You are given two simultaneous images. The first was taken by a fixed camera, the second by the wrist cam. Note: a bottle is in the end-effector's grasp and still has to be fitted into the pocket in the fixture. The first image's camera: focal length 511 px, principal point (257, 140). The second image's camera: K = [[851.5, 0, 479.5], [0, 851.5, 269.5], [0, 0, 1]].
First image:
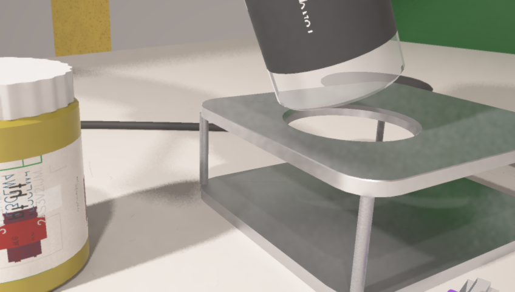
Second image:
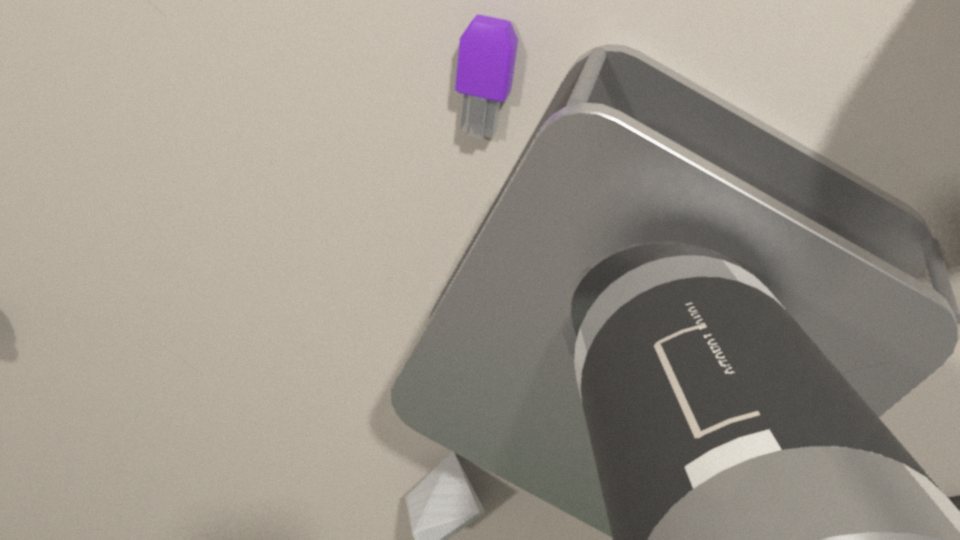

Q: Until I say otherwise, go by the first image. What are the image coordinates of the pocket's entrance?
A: (350, 120)
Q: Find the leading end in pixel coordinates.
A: (340, 83)
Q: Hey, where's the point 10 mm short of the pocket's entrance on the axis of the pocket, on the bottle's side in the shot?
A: (352, 100)
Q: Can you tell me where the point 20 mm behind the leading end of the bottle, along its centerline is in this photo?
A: (329, 43)
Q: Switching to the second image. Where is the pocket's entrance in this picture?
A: (668, 333)
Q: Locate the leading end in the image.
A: (679, 352)
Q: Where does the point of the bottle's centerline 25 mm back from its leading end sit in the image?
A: (700, 394)
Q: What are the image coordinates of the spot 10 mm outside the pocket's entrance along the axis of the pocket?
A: (665, 353)
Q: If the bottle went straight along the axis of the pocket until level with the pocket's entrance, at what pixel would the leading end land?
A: (684, 313)
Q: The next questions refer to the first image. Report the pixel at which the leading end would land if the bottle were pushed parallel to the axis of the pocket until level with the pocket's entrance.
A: (336, 122)
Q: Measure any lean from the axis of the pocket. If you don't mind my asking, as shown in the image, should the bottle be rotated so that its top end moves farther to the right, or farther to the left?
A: Its top end should move 19.3° farther to the right.
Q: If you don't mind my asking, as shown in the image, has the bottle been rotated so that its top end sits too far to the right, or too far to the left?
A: Its top end sits 19.3° too far to the left.
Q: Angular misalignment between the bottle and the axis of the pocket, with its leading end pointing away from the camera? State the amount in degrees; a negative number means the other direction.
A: 8.7
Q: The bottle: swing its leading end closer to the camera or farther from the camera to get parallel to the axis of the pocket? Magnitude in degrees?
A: 8.7° closer
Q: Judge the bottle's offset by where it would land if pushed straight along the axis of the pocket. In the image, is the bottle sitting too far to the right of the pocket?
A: No
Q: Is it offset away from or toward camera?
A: Toward
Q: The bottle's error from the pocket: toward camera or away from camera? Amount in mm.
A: Toward camera, 7 mm.
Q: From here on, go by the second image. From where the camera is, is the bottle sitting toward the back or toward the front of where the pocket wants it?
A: front
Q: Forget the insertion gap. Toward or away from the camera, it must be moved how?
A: Away from the camera
